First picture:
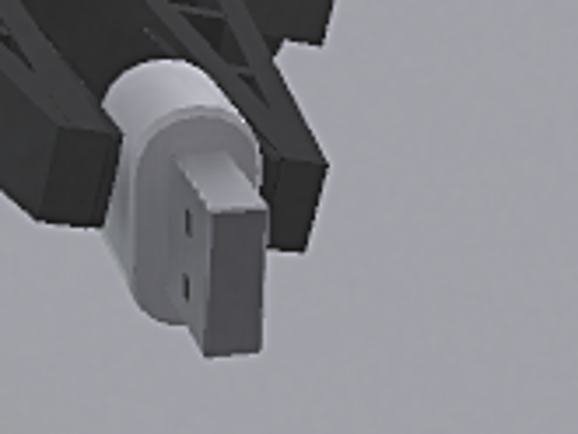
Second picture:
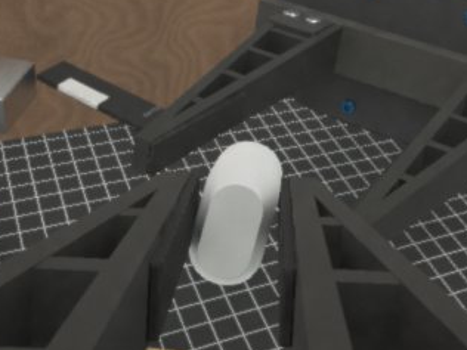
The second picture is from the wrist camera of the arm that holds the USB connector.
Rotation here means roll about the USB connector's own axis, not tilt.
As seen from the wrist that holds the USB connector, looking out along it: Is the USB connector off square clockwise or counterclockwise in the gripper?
Clockwise
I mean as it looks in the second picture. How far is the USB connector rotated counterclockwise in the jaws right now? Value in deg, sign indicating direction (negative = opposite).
-13
